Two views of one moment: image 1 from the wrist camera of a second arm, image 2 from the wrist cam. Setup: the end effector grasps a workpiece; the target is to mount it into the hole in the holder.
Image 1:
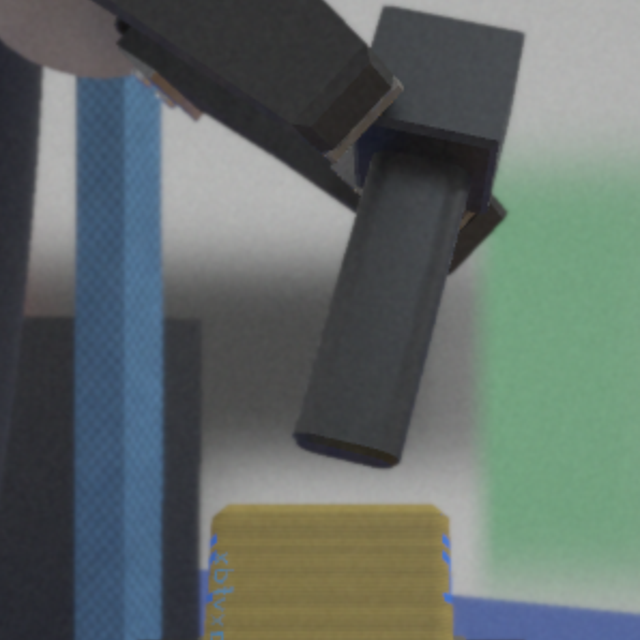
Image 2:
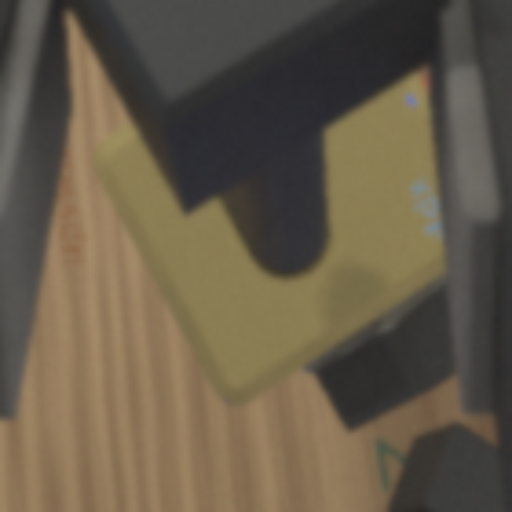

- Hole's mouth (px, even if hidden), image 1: (341, 547)
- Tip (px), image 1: (344, 455)
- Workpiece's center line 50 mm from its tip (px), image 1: (430, 137)
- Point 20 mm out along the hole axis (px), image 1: (343, 404)
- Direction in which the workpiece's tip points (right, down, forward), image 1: [-0.24, 0.91, -0.34]
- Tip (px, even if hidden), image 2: (266, 193)
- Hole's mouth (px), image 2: (267, 197)
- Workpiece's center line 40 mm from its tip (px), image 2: (244, 34)
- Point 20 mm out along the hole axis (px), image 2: (267, 195)
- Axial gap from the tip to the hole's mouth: 12.5 mm
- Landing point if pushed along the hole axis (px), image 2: (266, 195)
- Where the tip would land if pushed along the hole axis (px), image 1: (343, 547)
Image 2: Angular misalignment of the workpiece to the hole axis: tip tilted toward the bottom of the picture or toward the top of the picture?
Down
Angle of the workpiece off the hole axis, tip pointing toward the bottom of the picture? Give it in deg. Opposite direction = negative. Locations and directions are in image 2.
+15
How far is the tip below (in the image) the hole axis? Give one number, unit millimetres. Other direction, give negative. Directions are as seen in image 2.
-0.2
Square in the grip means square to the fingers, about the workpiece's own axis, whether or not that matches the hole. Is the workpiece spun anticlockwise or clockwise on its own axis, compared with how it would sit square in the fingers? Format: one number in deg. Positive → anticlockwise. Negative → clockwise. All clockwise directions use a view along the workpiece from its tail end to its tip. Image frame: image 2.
+31
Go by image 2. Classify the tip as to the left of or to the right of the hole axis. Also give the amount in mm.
Left, 0.1 mm
